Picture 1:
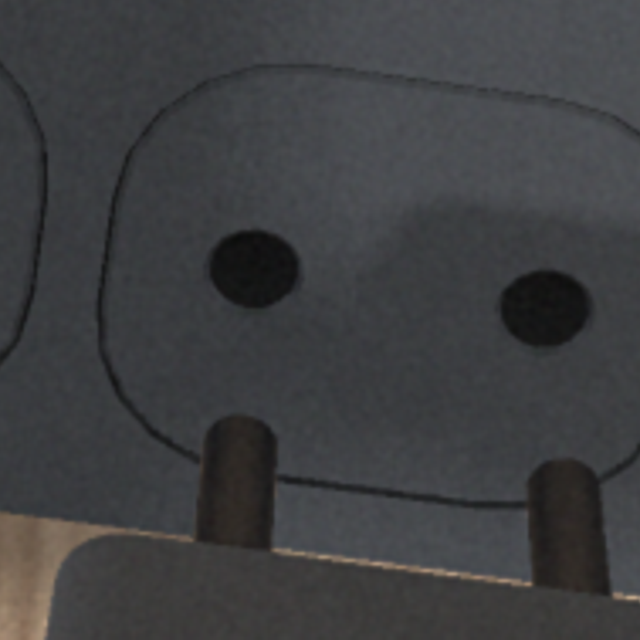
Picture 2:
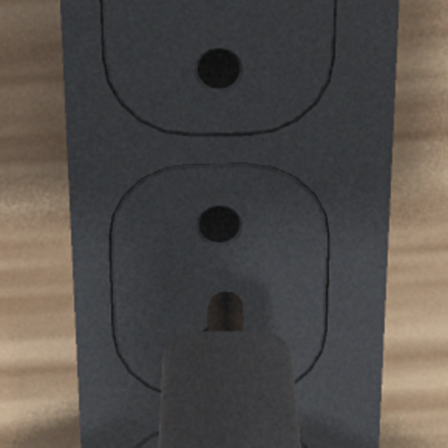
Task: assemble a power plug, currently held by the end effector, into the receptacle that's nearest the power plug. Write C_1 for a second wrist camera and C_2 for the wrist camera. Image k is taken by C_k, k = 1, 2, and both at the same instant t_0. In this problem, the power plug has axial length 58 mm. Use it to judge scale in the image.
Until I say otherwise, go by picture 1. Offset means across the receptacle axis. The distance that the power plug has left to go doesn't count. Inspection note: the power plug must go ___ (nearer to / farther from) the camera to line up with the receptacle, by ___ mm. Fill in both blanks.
Farther from, 0.6 mm

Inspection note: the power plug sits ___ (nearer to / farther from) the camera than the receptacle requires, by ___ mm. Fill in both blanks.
Nearer to, 0.6 mm

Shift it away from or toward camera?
Away
